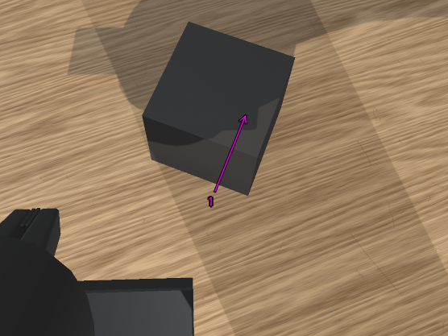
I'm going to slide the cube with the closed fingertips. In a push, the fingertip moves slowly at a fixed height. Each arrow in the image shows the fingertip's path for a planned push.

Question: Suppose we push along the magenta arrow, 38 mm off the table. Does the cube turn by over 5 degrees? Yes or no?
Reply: Yes
